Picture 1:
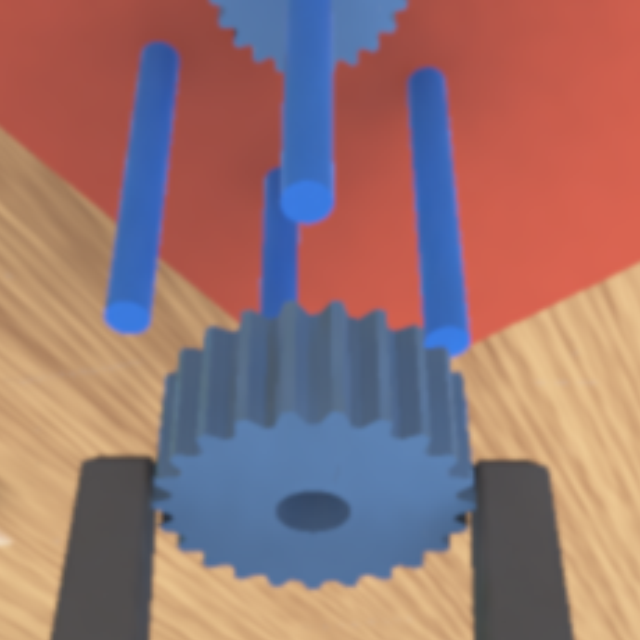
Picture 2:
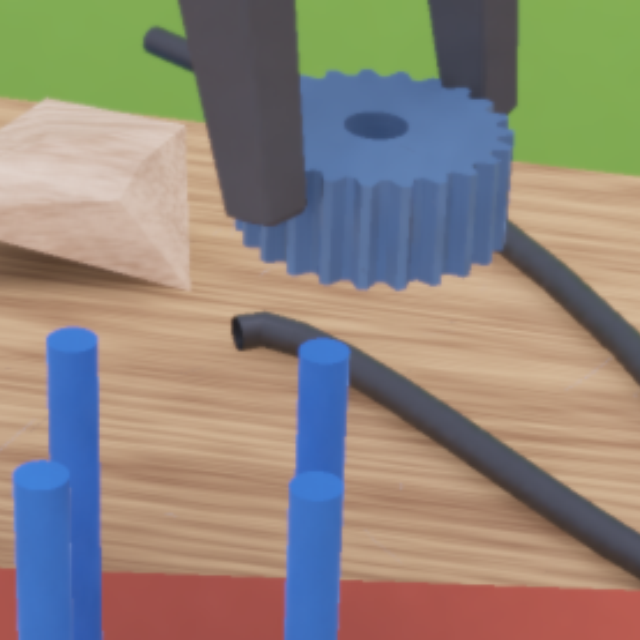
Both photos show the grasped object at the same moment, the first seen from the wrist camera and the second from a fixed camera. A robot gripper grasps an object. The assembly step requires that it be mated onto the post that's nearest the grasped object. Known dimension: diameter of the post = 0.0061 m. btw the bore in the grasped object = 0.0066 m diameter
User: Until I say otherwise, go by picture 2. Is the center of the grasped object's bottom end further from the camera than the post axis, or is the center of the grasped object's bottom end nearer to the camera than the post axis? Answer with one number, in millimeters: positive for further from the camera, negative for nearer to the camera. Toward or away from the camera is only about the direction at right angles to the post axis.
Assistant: -4.8
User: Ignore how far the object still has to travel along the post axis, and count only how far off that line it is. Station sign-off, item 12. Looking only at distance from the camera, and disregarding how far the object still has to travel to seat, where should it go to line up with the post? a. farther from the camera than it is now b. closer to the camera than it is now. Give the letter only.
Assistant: a
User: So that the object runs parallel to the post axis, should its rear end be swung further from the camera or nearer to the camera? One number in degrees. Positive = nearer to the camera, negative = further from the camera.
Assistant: 0
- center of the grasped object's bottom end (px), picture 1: (313,408)
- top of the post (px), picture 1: (306,202)
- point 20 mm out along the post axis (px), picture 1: (305,334)
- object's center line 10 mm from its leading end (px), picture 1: (313,499)
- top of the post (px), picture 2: (316,486)
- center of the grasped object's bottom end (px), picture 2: (371,226)
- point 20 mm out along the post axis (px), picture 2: (322,329)
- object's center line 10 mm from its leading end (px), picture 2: (375,137)
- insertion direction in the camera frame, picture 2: [-0.10, 0.85, 0.51]
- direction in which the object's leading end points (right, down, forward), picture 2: [-0.10, 0.85, 0.51]
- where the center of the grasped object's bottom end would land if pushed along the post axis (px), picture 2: (357,511)
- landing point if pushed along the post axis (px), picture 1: (314,154)
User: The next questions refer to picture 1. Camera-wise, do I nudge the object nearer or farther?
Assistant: farther
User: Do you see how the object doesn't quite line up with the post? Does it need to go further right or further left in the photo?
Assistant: It needs to go further left.
